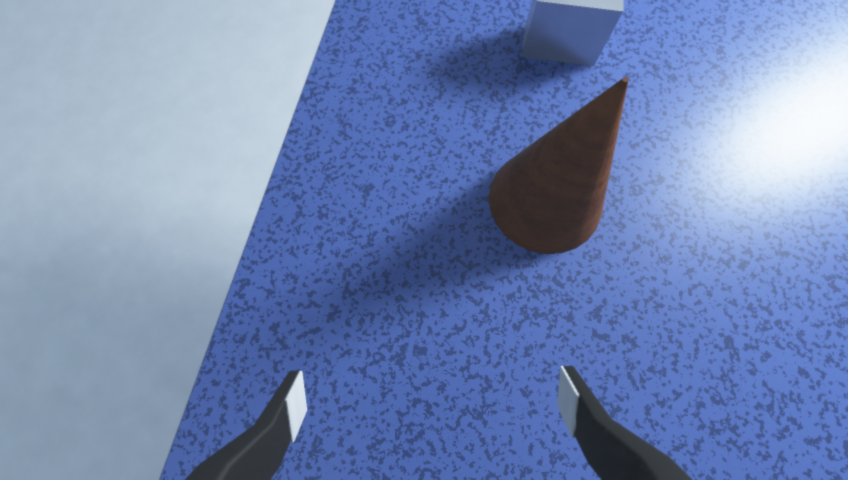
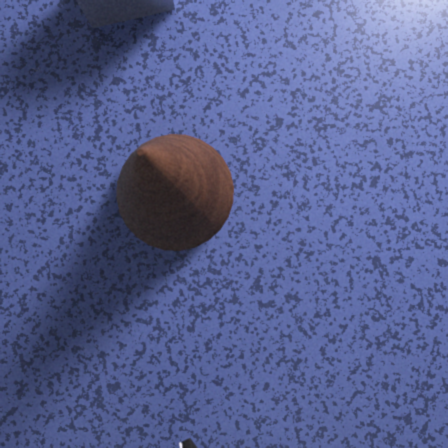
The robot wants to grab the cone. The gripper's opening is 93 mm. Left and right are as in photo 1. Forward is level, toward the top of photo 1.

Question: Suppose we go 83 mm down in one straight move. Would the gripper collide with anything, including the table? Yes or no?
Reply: No
